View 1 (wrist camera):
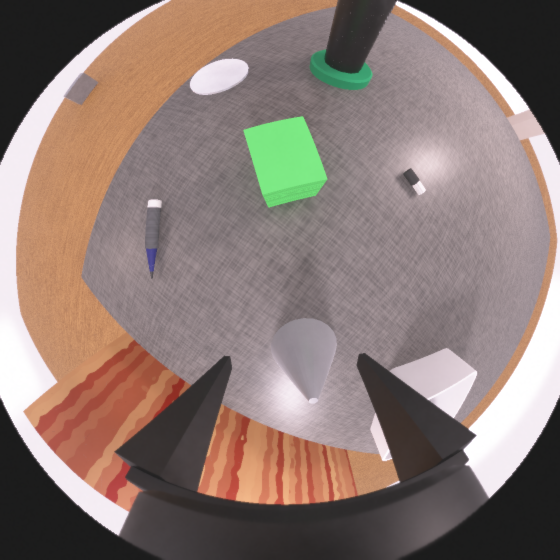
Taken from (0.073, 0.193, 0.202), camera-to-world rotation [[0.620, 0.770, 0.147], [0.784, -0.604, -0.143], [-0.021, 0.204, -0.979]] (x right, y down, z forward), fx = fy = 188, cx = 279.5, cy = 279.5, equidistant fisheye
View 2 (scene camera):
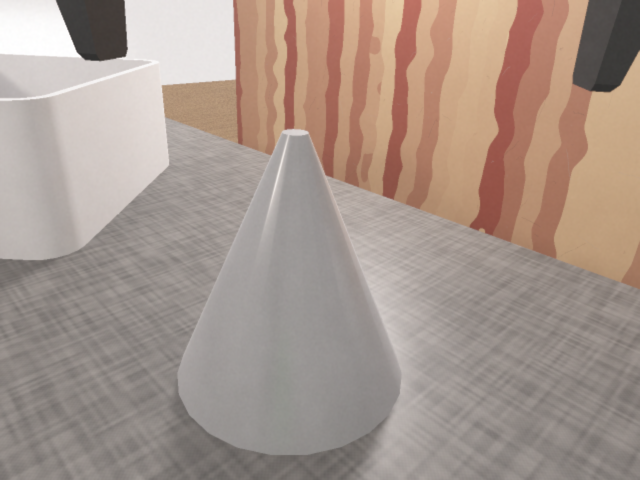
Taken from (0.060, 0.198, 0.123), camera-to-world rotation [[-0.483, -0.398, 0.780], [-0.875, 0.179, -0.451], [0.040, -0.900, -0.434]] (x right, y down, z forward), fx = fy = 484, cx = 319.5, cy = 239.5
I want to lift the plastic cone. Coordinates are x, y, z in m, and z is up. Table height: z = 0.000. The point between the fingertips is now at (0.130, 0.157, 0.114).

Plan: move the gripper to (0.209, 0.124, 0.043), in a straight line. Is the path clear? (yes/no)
yes

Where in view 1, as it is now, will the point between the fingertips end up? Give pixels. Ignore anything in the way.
(310, 382)

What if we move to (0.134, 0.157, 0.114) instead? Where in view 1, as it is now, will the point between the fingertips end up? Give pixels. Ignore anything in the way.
(299, 367)

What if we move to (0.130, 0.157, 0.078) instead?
(293, 334)

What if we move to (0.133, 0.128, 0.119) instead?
(260, 392)

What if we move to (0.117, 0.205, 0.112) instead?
(354, 294)

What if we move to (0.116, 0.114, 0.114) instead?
(227, 380)

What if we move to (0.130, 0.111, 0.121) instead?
(236, 401)

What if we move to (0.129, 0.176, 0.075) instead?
(313, 316)

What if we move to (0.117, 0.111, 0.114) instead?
(224, 382)
